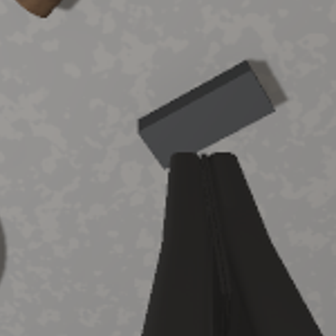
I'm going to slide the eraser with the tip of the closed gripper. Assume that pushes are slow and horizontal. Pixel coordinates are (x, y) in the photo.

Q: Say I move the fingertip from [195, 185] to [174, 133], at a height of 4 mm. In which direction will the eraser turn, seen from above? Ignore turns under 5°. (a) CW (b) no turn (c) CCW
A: a
